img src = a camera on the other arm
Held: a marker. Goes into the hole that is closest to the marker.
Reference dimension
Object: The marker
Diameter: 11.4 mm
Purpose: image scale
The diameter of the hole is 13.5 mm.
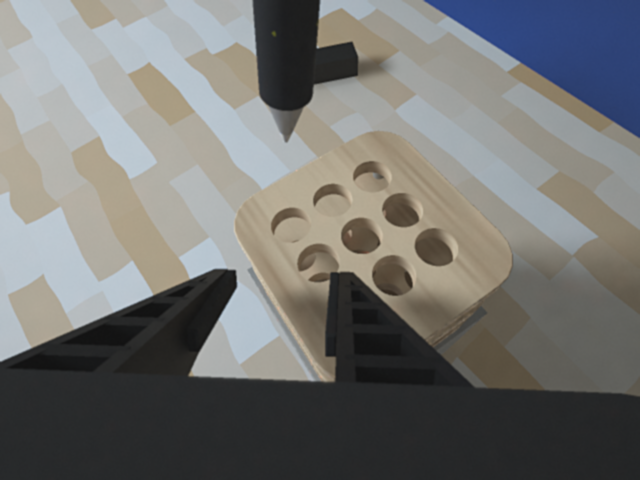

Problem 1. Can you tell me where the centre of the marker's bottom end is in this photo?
(286,140)

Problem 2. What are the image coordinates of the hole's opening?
(290,224)

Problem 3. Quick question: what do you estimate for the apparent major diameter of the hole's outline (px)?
40 px

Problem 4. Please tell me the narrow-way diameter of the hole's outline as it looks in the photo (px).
35 px

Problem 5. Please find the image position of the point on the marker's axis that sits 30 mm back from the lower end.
(286,22)

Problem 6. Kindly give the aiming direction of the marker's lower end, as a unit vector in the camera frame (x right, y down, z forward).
[-0.08, 0.48, 0.88]

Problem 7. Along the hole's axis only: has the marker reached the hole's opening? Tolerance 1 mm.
no

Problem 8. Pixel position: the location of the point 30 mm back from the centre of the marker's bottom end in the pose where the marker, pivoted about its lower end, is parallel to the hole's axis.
(262,24)

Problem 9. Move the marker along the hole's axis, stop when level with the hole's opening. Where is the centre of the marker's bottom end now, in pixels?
(302,222)

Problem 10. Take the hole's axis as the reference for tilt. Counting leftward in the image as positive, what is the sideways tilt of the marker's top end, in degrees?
-8°

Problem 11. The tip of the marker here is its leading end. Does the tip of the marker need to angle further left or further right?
Further right

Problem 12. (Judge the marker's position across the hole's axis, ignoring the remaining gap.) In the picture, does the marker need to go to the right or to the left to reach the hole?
It needs to go to the left.

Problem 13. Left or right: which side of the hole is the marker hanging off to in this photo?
right
